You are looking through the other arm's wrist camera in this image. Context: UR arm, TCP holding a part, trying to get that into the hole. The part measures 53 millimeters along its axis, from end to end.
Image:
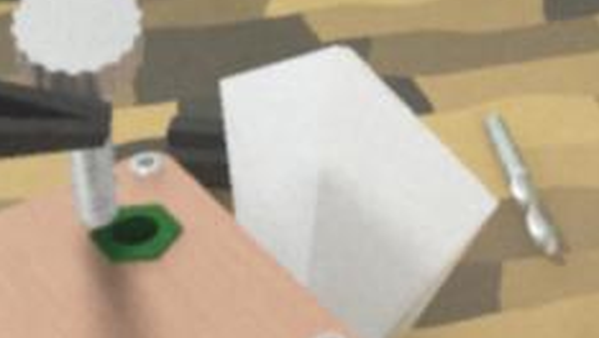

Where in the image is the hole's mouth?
(135, 230)

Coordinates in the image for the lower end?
(96, 208)

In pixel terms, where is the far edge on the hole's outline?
(132, 215)

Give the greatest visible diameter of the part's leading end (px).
43 px

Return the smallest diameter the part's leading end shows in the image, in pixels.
37 px

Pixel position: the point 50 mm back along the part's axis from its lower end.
(78, 33)

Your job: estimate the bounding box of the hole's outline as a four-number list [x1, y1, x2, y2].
[111, 215, 159, 245]

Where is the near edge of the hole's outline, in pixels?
(138, 245)

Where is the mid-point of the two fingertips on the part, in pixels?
(113, 60)

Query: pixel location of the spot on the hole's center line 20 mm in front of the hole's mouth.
(119, 136)

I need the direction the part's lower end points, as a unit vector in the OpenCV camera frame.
[0.02, 0.59, 0.81]

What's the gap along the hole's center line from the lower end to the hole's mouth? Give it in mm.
1.4 mm

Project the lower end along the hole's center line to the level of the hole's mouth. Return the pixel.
(98, 215)

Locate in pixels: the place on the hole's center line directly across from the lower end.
(134, 223)

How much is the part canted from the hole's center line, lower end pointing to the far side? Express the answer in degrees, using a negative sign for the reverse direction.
22

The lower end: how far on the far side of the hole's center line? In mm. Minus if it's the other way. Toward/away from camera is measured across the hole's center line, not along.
6.2

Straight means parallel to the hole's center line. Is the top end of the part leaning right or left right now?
Right

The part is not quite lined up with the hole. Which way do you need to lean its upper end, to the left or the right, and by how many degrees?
To the left, 3°

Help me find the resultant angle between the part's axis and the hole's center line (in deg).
22°
